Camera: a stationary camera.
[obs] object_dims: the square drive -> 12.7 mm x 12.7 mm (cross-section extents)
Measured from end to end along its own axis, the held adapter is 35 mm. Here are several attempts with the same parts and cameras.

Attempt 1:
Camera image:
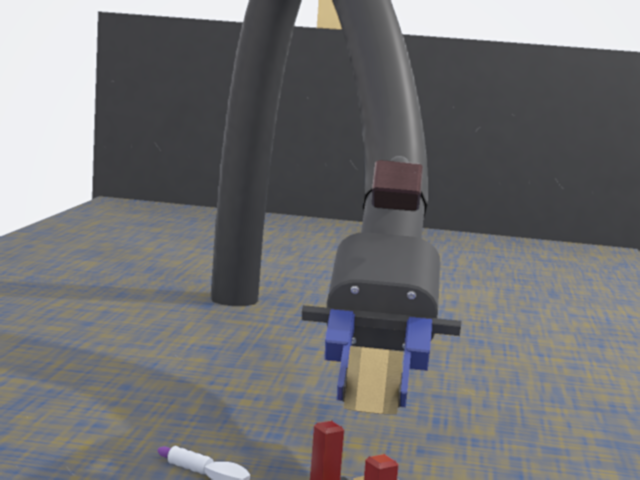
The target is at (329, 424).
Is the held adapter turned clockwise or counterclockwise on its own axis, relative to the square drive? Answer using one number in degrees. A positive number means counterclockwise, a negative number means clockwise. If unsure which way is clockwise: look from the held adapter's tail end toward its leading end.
20
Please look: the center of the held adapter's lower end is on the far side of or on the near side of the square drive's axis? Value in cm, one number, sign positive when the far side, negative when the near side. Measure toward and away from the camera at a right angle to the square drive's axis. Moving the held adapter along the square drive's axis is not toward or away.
1.42
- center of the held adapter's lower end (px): (370, 411)

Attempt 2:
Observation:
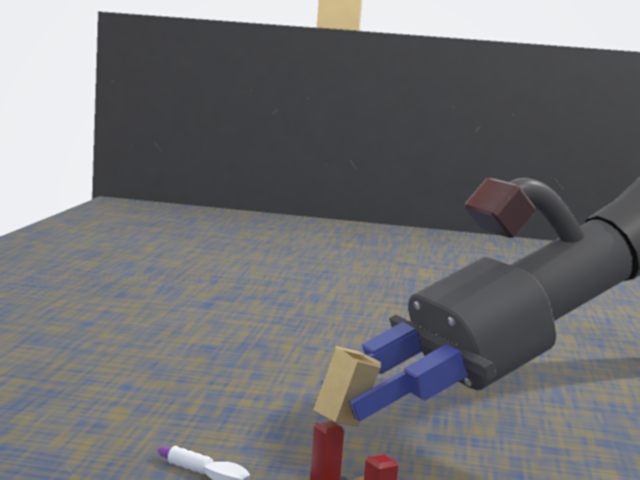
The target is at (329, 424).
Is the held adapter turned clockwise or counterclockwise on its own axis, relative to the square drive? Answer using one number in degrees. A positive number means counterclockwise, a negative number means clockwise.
-7
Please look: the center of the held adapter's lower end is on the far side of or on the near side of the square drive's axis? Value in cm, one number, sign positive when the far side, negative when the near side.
0.22
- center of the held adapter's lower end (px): (336, 415)

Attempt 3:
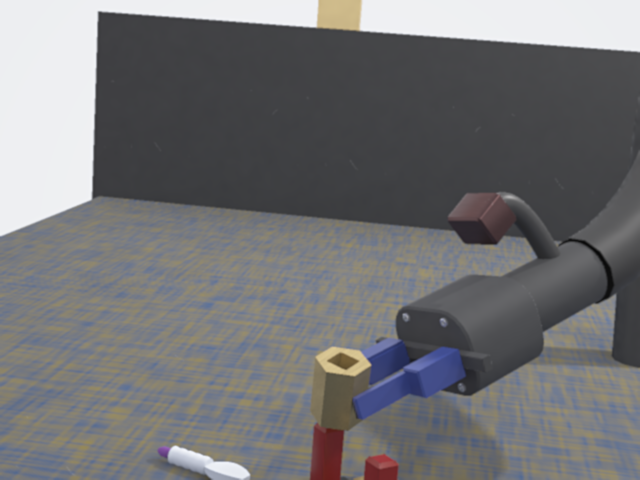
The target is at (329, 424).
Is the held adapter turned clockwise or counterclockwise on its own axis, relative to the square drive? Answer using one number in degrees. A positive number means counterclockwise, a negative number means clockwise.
21
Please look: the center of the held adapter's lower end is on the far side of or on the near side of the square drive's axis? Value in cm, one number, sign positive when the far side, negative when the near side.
-0.06
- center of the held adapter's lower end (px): (337, 415)

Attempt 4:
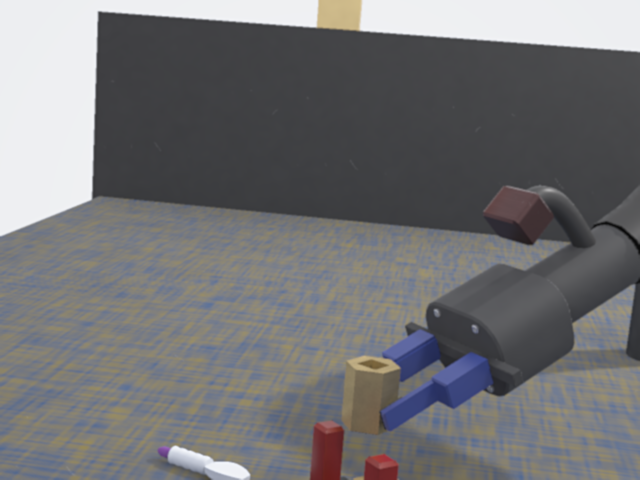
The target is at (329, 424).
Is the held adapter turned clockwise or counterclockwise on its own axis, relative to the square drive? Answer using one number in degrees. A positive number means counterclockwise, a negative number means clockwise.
16
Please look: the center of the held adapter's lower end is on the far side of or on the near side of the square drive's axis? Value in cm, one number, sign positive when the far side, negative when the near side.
0.40
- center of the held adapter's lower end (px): (368, 425)

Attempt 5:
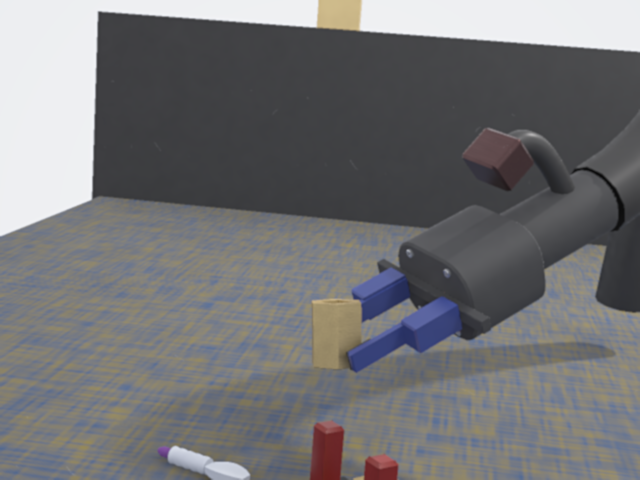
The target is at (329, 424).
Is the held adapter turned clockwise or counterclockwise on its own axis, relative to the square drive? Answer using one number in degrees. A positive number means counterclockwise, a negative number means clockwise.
1
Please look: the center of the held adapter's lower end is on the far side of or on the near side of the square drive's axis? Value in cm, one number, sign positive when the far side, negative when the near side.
0.67
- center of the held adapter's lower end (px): (336, 365)

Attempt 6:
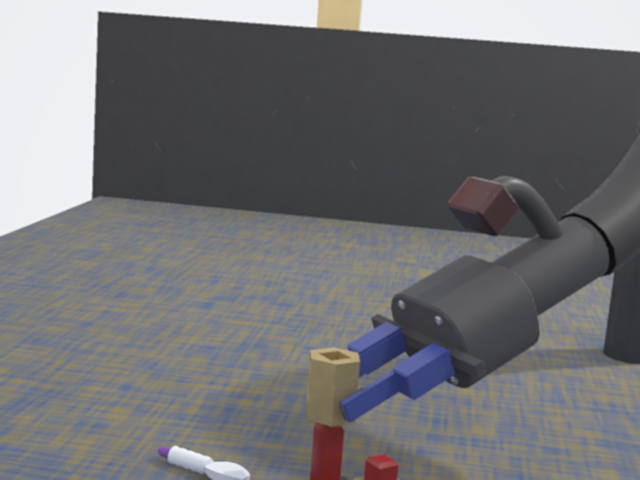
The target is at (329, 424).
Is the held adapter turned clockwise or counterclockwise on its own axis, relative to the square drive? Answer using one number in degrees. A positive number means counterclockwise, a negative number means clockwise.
0
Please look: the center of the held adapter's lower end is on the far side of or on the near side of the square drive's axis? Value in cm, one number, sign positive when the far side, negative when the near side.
0.00
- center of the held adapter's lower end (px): (330, 416)

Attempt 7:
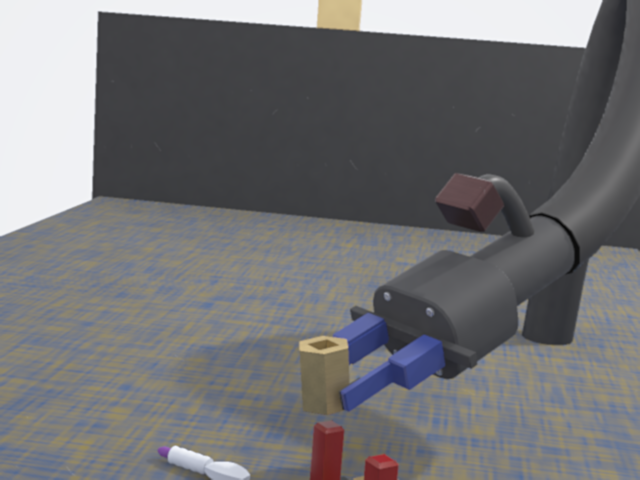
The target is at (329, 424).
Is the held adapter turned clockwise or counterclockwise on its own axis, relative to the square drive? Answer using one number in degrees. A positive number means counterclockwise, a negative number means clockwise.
0
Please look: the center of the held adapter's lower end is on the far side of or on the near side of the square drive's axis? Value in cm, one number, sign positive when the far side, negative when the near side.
0.39
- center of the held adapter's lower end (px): (326, 404)

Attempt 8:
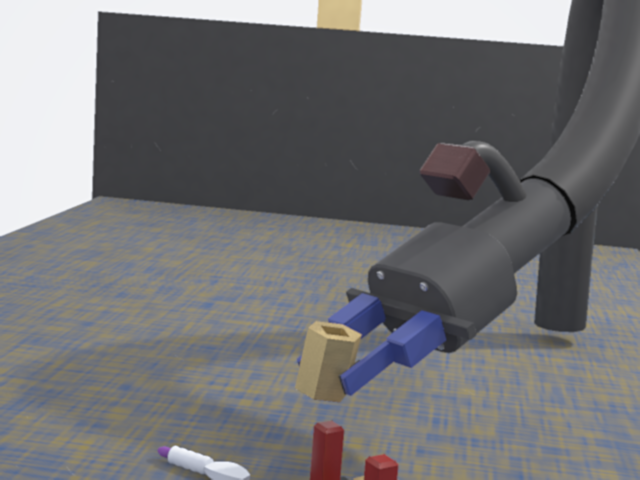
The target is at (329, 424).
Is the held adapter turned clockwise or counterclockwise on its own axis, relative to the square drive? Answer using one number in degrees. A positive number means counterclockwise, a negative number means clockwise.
-18
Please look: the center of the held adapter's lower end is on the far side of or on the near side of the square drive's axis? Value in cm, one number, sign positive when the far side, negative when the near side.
-0.36
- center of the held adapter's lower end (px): (321, 391)
